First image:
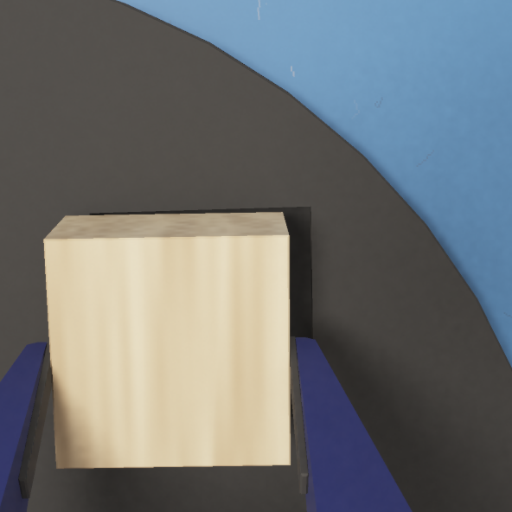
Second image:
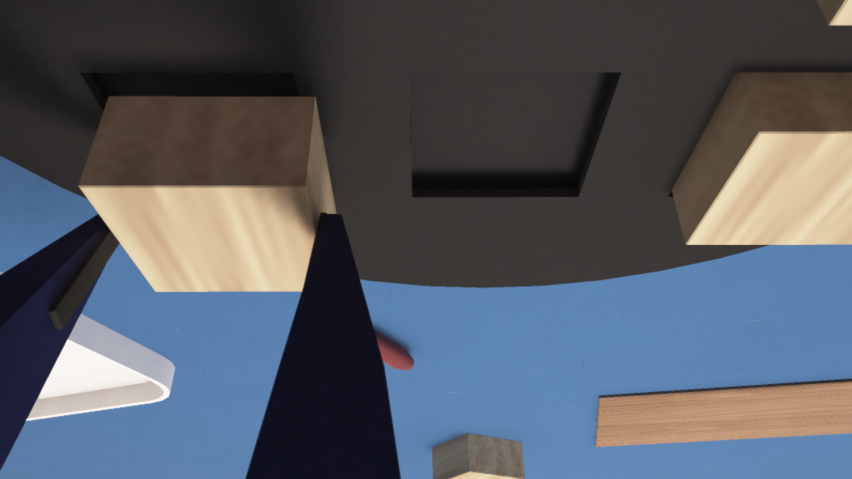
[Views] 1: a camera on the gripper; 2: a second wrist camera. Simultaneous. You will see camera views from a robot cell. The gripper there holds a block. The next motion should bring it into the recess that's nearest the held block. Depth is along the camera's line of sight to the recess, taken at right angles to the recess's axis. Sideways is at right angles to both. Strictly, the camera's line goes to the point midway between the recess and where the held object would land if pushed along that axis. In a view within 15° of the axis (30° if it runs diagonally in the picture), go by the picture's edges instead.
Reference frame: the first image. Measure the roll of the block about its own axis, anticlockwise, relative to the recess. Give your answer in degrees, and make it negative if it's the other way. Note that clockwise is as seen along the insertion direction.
-1
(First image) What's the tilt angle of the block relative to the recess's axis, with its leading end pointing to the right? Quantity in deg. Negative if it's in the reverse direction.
0
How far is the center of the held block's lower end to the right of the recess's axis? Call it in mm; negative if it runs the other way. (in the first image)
-5.3
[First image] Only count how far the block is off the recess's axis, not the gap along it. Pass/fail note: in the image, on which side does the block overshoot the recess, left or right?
Left
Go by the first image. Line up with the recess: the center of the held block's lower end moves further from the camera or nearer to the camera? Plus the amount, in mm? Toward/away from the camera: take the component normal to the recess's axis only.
0.3 mm further
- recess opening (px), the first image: (204, 316)
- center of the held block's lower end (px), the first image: (177, 318)
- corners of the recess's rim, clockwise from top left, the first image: (89, 213), (311, 206), (314, 416), (101, 422)
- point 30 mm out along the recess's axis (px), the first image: (200, 364)
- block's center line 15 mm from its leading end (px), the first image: (172, 341)
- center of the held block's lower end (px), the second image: (236, 160)
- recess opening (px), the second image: (215, 142)
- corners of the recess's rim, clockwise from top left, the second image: (80, 72), (293, 72), (322, 197), (155, 197)
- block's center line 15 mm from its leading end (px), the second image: (226, 214)
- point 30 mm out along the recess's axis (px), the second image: (191, 253)
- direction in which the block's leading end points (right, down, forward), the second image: [-0.01, -0.85, 0.53]
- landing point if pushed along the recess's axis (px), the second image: (239, 145)
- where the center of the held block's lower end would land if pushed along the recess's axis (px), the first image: (178, 312)
